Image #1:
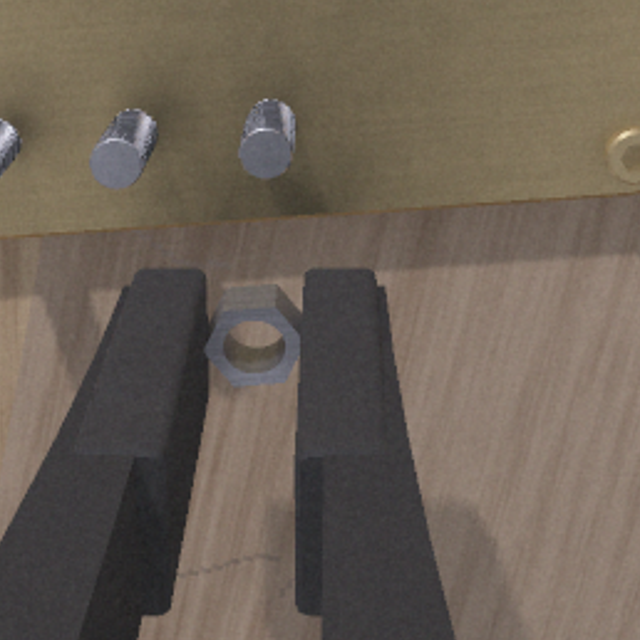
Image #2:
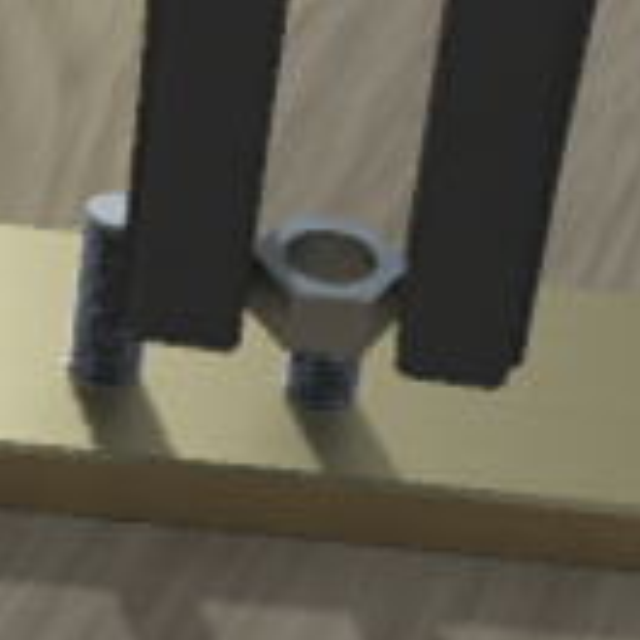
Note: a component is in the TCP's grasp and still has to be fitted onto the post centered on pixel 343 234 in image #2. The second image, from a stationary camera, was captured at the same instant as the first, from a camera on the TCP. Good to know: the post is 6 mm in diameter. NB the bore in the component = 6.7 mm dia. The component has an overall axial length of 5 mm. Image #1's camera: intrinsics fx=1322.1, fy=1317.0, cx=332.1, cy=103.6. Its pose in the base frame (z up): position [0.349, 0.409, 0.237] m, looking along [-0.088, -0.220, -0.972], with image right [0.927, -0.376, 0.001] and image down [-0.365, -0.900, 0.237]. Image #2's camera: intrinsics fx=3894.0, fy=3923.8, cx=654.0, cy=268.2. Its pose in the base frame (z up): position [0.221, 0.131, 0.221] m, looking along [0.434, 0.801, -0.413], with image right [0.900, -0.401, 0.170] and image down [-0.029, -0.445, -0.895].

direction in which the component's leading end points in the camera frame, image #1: [-0.01, -0.39, 0.92]
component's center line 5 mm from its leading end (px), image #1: (254, 346)
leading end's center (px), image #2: (320, 316)
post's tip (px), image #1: (265, 154)
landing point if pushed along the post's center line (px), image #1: (257, 314)
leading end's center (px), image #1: (256, 321)
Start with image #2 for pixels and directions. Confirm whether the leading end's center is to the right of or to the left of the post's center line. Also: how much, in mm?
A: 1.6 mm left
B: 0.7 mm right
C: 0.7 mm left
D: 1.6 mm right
C
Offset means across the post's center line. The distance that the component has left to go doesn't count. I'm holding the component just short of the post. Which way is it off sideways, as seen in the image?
Left.
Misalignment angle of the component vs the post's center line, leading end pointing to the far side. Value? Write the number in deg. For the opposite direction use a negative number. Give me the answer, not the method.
9
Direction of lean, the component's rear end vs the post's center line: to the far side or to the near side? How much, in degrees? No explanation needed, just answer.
near side, 9°
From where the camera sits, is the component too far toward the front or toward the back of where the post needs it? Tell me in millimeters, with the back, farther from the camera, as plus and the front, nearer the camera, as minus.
-18.7 mm
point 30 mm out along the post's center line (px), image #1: (249, 248)
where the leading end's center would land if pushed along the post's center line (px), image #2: (316, 343)
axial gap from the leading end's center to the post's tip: 2.1 mm
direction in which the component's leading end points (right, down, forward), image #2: [-0.18, 0.82, 0.55]
